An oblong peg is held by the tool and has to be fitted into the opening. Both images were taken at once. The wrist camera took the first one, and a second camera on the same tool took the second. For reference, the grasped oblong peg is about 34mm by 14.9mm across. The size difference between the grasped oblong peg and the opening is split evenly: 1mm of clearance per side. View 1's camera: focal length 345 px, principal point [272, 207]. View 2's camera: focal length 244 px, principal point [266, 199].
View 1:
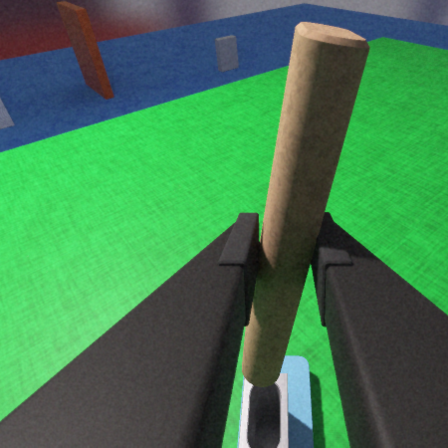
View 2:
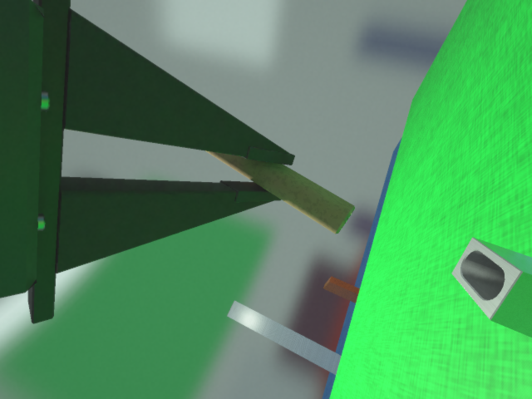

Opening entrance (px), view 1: [264, 414]
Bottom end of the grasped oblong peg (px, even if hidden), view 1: [261, 348]
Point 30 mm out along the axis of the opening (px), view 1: [262, 389]
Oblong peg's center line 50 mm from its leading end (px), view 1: [281, 253]
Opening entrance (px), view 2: [479, 272]
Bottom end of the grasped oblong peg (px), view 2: [347, 220]
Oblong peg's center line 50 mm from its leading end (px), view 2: [276, 177]
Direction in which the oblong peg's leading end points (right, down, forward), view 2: [0.79, 0.52, -0.32]
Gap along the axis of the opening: 68.1 mm
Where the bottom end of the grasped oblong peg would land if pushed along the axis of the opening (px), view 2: [481, 270]
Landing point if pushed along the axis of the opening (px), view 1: [267, 414]

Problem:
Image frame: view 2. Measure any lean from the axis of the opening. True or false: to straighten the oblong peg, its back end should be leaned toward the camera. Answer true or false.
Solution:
true

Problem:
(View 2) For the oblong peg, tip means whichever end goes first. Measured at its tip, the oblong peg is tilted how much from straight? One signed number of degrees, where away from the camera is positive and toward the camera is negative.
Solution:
-5°

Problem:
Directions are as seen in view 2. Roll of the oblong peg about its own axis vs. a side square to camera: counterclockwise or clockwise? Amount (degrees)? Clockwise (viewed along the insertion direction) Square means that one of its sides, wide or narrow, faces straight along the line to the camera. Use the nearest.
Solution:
Clockwise, 14°

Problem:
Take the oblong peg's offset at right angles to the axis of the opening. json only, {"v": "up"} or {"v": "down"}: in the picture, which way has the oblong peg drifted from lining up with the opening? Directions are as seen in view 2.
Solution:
{"v": "up"}

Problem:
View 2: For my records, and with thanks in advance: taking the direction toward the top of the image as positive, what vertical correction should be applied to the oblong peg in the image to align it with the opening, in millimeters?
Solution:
-1.5 mm

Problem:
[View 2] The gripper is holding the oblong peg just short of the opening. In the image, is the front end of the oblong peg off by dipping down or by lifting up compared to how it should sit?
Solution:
down
